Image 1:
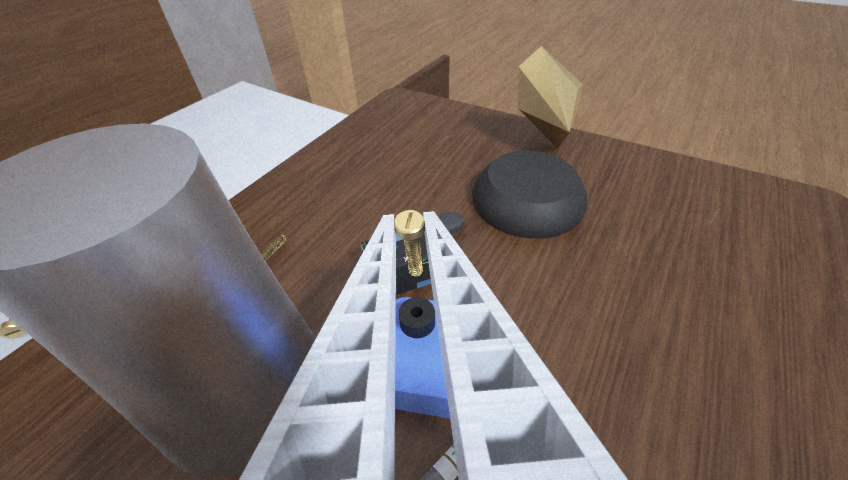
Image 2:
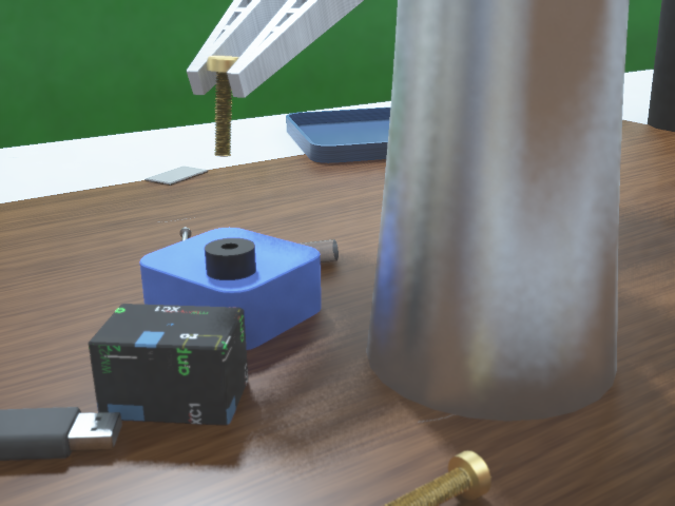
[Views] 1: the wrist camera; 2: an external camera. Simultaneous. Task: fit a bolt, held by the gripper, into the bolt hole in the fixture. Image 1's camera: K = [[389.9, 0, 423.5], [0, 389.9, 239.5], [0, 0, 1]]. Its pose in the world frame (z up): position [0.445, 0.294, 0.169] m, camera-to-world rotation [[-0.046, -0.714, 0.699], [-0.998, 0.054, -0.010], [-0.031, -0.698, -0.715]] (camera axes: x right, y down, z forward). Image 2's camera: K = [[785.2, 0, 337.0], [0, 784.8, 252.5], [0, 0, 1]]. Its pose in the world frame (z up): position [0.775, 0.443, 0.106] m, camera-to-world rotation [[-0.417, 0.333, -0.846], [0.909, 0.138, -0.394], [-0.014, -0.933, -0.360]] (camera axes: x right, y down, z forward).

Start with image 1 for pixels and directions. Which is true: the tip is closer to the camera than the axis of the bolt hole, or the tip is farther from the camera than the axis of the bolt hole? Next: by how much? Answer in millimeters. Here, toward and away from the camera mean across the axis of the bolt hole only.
Closer, 1.1 mm
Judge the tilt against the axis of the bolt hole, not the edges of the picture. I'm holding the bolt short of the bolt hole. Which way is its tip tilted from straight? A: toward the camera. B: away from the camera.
B
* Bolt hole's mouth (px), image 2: (229, 246)
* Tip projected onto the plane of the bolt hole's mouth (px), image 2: (228, 244)
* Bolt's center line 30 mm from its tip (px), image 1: (409, 225)
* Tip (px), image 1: (415, 271)
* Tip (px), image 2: (222, 155)
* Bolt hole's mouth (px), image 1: (416, 312)
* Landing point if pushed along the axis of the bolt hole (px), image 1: (419, 313)
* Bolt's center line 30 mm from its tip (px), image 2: (224, 65)
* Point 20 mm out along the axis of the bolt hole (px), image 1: (414, 287)
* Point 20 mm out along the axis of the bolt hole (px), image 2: (226, 192)
